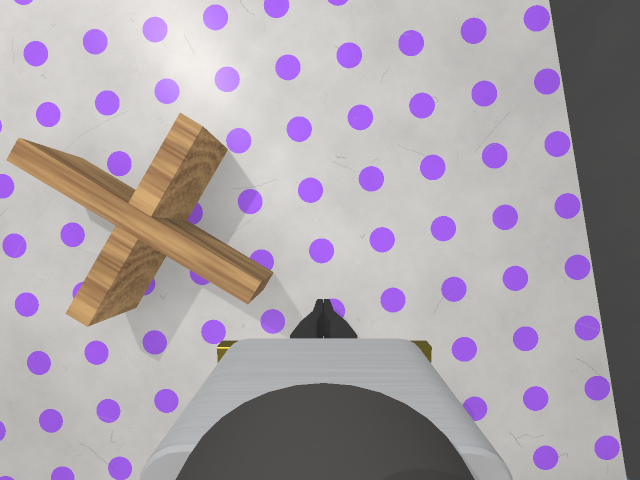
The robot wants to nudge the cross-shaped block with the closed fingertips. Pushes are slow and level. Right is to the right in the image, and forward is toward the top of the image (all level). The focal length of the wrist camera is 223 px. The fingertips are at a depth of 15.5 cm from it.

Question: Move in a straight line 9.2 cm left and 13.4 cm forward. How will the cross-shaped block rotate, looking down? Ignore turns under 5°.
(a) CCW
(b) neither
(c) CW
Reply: a
